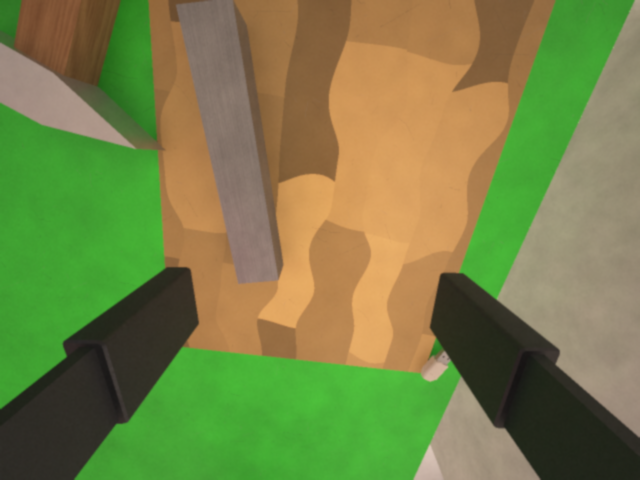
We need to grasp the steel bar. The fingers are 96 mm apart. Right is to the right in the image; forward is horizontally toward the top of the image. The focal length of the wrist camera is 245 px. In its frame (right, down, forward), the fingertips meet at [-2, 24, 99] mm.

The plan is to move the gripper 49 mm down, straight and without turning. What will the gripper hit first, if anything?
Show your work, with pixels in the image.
Path of the gripper's tip: [315, 299] to [316, 254]
Height above the table: 104 mm to 54 mm
Nothing is in the way.
Answer: Nothing

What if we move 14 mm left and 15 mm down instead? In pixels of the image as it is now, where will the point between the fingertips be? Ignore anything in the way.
[285, 282]

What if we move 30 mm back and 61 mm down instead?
[316, 289]

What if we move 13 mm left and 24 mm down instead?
[289, 273]

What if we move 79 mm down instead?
[316, 238]

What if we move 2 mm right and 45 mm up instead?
[320, 407]

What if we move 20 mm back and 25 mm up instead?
[315, 393]

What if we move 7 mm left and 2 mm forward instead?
[297, 295]

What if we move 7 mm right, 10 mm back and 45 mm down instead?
[328, 273]
